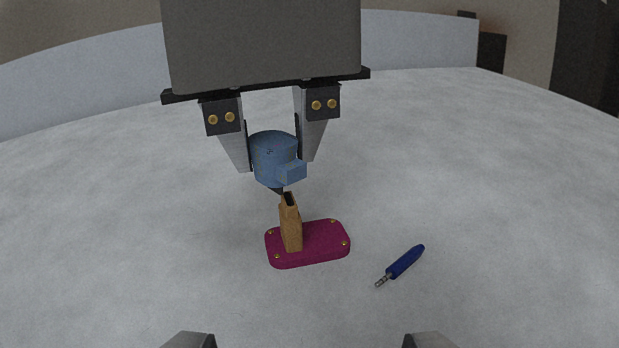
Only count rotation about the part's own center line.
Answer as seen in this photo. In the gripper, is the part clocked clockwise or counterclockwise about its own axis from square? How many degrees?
counterclockwise, 29°

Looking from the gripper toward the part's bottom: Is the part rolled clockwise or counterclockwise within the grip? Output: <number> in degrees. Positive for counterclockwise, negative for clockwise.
+29

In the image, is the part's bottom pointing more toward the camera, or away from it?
away
